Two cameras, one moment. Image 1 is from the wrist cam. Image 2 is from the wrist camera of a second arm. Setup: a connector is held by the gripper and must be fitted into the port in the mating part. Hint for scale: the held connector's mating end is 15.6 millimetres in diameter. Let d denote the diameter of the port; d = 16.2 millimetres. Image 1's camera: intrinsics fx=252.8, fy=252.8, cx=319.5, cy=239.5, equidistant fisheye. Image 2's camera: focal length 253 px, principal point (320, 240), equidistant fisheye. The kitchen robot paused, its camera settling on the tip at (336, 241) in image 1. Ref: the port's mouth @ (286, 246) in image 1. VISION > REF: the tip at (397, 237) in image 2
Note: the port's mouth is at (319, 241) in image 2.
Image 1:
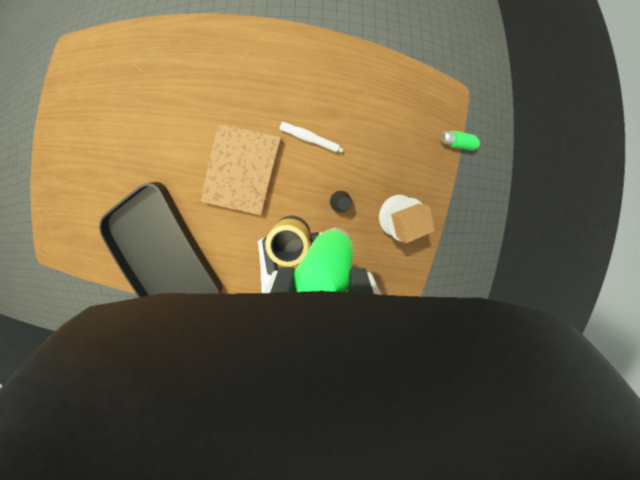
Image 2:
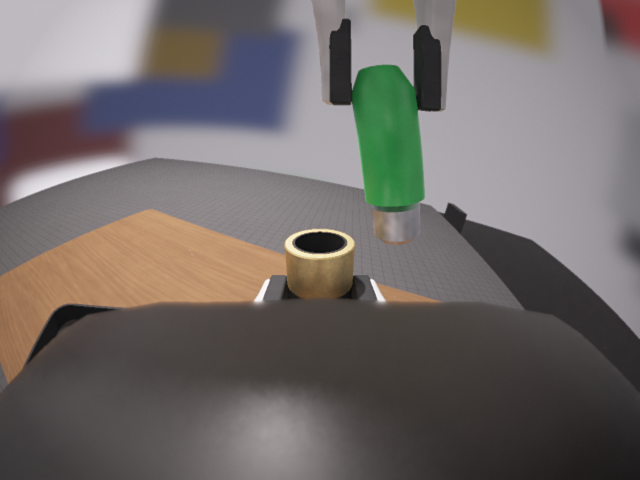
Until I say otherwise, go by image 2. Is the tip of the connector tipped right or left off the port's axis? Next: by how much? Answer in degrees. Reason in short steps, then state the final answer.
Tip at (397, 237)
50 mm back along its center line: (380, 82)
If it were straight, that would be at (407, 82)
The difference has a component of 26.8 px left
At about 3.36 px/mm, that's 26.8 / 3.36 = 8.0 mm
Its back end leans asin(8.0 / 50) = 9° that way, so its tip points right
Answer: right, 9°

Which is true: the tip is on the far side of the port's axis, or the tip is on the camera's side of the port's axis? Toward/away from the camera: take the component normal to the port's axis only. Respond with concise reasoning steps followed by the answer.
Image 2: tip at (397, 237), port at (319, 241)
Image 1: tip at (336, 241), port at (286, 246)
Let g be the gap along the axis, d the offset away from image 2's camera, and s the offset to the right in image 2
s ≈ 25.6 mm
In image 2 it looks 1.1 mm out along the axis: 0.91 g + 0.41 d - 0.07 s = 1.1
In image 1 it looks -12.4 mm out along the axis: 0.35 g - 0.88 d - 0.33 s = -12.4
Solving: g = 1.0 mm, d = 4.9 mm
Answer: far side

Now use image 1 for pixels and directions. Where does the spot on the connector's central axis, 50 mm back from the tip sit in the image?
(319, 287)

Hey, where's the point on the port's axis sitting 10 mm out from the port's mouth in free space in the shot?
(283, 252)

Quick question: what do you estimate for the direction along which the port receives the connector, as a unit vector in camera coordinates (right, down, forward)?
[0.01, -0.30, 0.95]

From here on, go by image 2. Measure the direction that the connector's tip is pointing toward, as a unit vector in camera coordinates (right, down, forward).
[0.16, 0.91, 0.39]

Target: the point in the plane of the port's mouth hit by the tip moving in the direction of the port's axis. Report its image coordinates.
(397, 240)

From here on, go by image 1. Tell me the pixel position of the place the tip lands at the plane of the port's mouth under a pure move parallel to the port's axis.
(336, 240)

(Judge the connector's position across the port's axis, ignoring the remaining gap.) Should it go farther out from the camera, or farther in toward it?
Farther out from the camera, 7.2 mm.

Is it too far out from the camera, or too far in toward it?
Too far in toward the camera, 7.2 mm.
